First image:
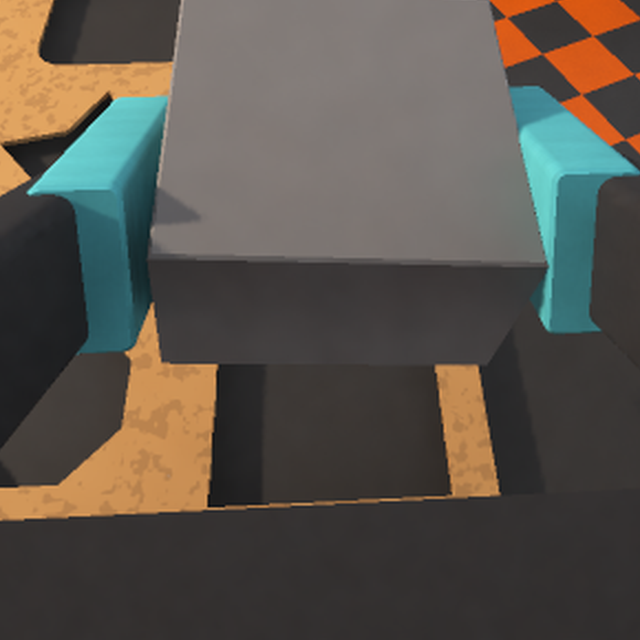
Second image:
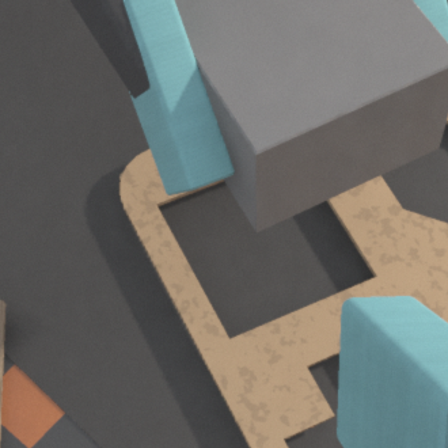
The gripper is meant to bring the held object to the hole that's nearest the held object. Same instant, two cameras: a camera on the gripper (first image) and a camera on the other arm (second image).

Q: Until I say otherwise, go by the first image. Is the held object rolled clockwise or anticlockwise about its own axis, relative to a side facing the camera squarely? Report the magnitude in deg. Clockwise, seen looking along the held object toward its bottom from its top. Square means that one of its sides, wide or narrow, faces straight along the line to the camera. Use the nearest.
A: 10.4° anticlockwise
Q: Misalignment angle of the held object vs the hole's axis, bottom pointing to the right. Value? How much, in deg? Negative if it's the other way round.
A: -6.4
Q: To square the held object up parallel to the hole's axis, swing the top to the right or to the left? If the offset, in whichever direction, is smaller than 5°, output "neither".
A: left
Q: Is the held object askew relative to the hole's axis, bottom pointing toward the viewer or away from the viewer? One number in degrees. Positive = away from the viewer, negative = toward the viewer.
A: 4.2
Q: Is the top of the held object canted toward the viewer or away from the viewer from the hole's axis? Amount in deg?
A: 4.2° toward
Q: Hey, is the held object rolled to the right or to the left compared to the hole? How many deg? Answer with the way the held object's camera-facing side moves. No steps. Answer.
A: 0.0°
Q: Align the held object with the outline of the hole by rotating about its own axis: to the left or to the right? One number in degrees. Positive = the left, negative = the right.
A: 0.0
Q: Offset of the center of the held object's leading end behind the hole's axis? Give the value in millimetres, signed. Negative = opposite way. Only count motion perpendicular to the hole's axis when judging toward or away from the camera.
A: -0.1
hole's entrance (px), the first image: (327, 383)
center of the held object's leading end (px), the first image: (324, 225)
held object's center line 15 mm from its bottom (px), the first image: (335, 168)
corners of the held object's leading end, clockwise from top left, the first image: (189, 107), (447, 119), (486, 366), (161, 364)
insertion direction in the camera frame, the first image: [-0.01, 0.69, 0.72]
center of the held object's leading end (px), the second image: (298, 118)
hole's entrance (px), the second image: (265, 239)
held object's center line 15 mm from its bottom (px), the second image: (300, 73)
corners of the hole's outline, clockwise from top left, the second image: (156, 204), (297, 149), (377, 276), (229, 339)
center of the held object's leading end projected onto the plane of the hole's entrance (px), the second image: (264, 239)
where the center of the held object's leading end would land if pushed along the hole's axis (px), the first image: (327, 384)
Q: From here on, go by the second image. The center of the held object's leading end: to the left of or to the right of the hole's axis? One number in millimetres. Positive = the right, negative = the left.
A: -0.1
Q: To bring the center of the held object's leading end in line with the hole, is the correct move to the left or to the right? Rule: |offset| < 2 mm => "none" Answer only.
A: none
